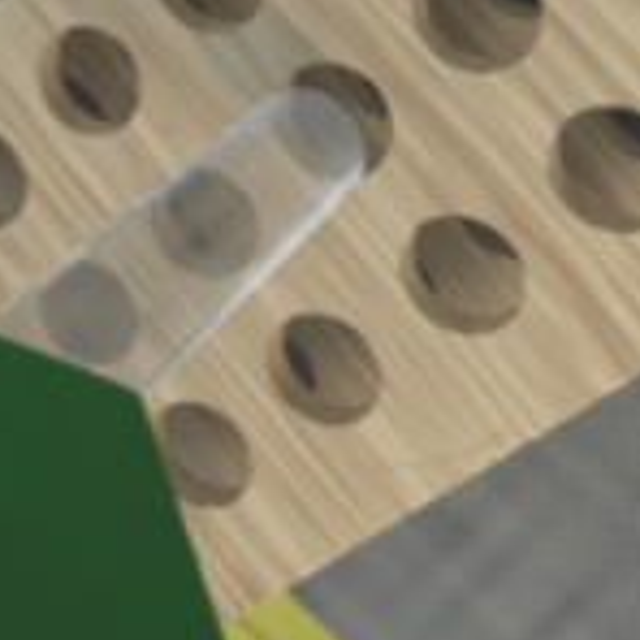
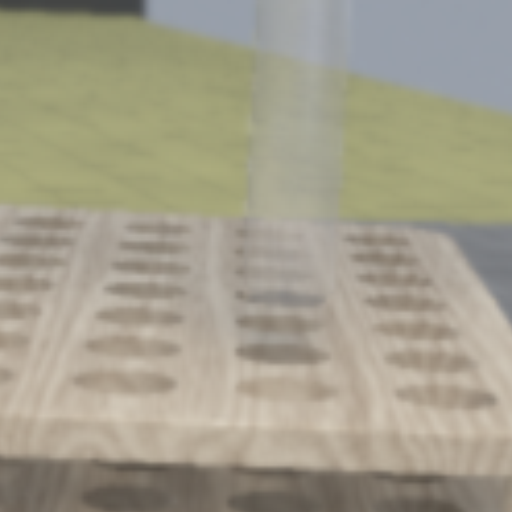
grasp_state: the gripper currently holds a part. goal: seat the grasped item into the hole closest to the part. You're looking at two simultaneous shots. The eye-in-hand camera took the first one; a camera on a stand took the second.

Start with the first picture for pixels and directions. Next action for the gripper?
It's lined up and straight, so push it straight in.
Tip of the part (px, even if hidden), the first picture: (309, 143)
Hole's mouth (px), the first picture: (332, 122)
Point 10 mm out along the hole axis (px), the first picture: (297, 154)
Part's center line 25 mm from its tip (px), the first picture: (207, 234)
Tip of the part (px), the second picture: (287, 299)
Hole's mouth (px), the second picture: (282, 354)
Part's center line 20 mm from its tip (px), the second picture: (296, 138)
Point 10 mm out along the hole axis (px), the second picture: (287, 275)
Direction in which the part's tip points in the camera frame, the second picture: [-0.07, 0.97, 0.25]
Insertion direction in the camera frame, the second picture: [-0.07, 0.96, 0.26]
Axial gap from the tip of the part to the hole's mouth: 7.1 mm
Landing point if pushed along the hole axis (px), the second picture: (284, 354)
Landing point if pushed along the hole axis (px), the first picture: (333, 120)
